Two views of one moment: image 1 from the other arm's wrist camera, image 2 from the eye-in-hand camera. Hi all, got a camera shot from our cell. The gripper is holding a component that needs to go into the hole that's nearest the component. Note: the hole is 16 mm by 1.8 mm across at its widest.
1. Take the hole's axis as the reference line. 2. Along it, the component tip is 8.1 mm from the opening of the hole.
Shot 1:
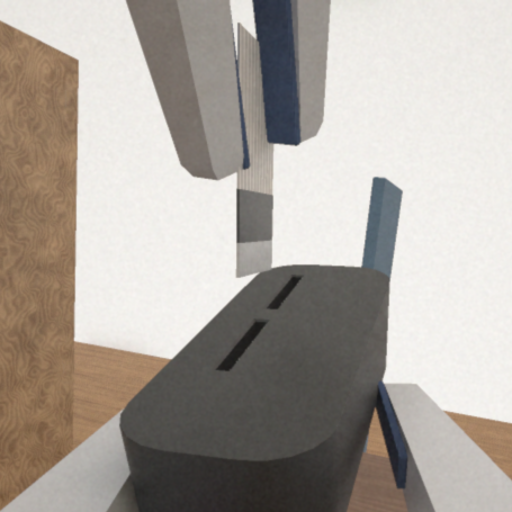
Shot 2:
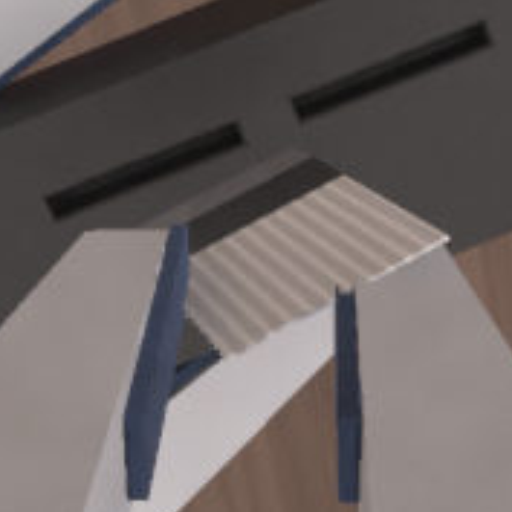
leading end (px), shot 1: [255, 273]
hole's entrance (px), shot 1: [242, 342]
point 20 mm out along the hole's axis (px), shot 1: [228, 183]
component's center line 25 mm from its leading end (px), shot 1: [258, 57]
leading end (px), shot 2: [207, 193]
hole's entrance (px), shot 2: [144, 172]
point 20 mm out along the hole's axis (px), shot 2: [152, 261]
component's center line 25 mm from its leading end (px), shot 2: [330, 290]
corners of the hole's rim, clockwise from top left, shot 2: [44, 200], [235, 122], [244, 144], [53, 220]
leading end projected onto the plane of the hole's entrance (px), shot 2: [201, 161]
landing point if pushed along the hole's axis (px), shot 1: [259, 330]

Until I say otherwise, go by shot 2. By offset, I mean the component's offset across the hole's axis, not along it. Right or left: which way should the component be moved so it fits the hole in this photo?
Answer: left

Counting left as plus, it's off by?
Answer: -4.5 mm

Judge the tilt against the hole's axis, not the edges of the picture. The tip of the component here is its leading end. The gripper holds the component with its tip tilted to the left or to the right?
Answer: The tip is tilted to the left.

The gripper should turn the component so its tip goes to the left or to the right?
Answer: So the tip goes to the right.

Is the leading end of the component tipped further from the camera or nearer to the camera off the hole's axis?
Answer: further

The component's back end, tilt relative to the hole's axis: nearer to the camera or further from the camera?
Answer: nearer

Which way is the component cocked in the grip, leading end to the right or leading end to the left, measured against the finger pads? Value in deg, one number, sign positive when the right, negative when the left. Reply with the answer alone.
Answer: -20

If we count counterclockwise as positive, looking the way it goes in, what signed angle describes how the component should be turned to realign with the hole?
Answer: -2°

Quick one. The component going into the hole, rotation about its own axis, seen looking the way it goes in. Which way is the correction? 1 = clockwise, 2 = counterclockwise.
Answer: 1

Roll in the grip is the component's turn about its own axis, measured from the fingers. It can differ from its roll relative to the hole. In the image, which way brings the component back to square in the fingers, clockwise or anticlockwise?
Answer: clockwise

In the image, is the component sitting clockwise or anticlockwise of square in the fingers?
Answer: anticlockwise

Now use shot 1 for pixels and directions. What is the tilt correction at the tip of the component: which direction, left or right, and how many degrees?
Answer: Right, 5°
